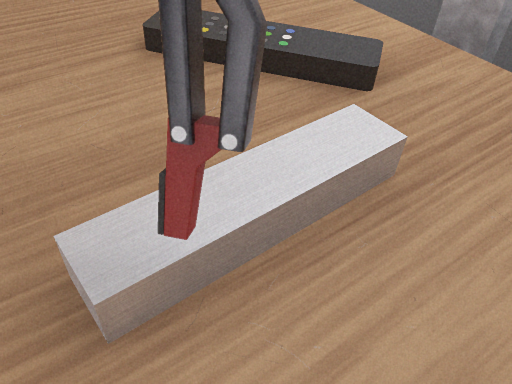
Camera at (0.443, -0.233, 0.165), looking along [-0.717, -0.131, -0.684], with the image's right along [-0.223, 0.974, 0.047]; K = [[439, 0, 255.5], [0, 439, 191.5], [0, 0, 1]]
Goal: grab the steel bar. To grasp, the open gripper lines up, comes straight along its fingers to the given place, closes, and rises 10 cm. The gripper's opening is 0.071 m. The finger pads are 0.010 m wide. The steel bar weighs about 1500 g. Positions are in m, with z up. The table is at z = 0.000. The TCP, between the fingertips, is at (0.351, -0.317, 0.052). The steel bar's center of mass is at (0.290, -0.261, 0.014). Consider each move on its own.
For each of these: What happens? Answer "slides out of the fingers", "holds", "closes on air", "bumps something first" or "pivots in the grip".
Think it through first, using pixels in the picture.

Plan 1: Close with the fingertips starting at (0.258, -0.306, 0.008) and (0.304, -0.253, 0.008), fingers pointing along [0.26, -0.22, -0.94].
Open fingertips: (191, 153) and (266, 231)
Their height above the table: 0.008 m
Way in: a finger hits the steel bar at (295, 197).
Answer: bumps something first

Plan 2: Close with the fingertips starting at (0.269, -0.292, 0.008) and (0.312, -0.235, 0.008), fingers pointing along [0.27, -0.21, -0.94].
Open fingertips: (209, 171) and (299, 252)
Their height above the table: 0.008 m
Way in: clear.
The fingers overlap it by 0.023 m from their tips.
Width at the pads: 0.039 m
Once gripped, the pads press on it head-on.
Weight: about 1500 g
Center of mass: (255, 199)
The pads can hold that.
Answer: holds
